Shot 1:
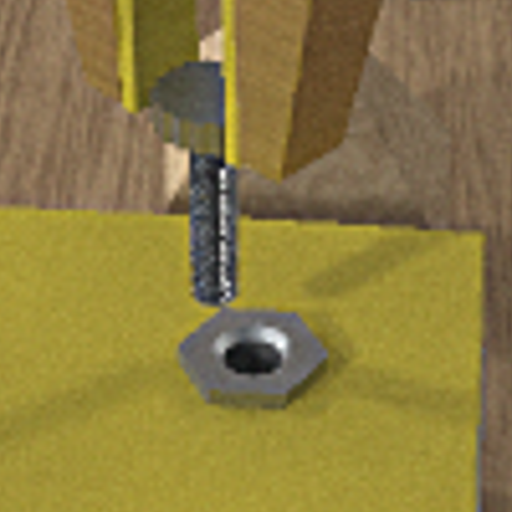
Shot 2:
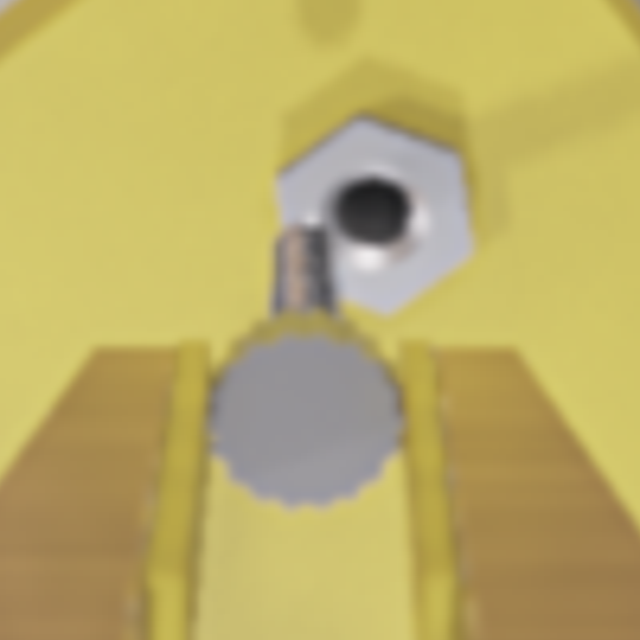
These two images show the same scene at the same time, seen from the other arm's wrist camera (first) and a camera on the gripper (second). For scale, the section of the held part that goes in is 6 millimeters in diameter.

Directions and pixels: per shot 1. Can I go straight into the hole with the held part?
No. Shift the held part 4.6 mm right and 3.9 mm to the near side. Then guide it straight in.
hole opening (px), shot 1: [252, 350]
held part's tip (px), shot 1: [215, 293]
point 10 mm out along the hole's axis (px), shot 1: [253, 286]
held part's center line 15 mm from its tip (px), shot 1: [214, 194]
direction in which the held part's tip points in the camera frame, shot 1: [0.01, 0.64, 0.77]
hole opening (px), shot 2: [374, 217]
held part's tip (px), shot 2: [306, 249]
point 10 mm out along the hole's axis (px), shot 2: [377, 266]
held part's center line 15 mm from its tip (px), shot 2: [305, 330]
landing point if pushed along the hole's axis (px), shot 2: [306, 221]
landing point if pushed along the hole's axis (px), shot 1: [215, 330]
